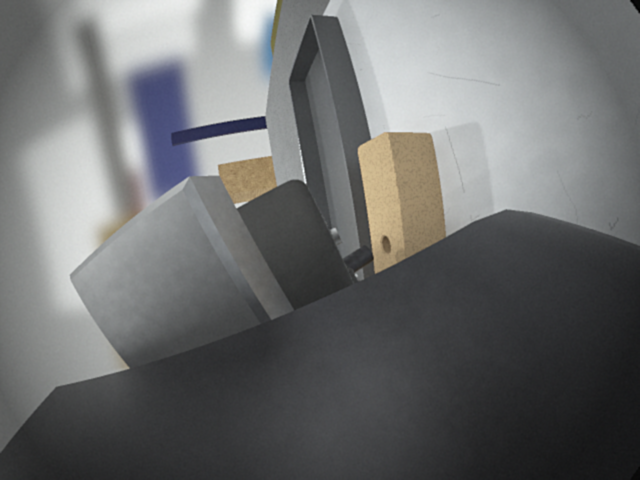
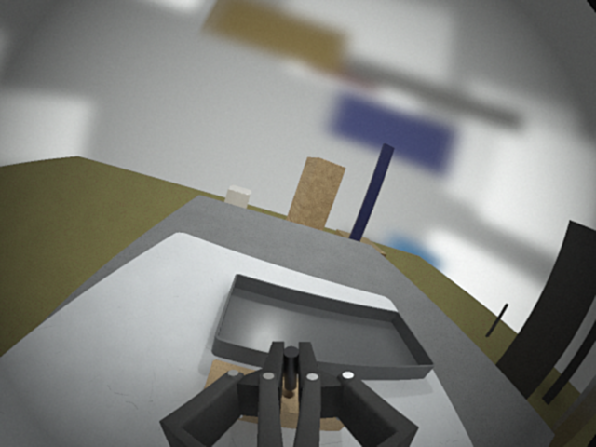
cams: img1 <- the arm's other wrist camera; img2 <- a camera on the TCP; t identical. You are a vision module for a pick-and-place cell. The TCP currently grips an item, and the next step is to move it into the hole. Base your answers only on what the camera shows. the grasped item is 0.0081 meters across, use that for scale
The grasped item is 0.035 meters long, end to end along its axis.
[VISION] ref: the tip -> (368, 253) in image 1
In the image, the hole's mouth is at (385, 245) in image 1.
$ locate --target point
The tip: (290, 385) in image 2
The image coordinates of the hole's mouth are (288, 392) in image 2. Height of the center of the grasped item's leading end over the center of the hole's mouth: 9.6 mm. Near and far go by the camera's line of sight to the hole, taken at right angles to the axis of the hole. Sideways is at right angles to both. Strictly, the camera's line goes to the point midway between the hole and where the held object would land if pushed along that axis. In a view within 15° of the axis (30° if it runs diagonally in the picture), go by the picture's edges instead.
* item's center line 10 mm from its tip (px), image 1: (350, 264)
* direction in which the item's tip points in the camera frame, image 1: [0.85, -0.49, 0.20]
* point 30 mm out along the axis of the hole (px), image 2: (304, 366)
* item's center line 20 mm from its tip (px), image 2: (290, 368)
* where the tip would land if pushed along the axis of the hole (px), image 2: (285, 393)
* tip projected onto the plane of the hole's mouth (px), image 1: (386, 248)
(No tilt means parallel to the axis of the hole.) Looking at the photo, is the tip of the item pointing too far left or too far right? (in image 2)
It's pointing too far right.
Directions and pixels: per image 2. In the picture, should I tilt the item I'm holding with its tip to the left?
Yes
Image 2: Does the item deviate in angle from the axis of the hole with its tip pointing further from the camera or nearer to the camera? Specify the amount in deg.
11° further
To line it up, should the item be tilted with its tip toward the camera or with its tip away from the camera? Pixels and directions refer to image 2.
Tilt it 11° with its tip toward the camera.
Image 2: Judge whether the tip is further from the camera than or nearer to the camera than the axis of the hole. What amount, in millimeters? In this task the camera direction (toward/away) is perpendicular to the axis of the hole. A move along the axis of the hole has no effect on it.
1.3 mm nearer
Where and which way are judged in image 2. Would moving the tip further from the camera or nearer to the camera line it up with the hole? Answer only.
further
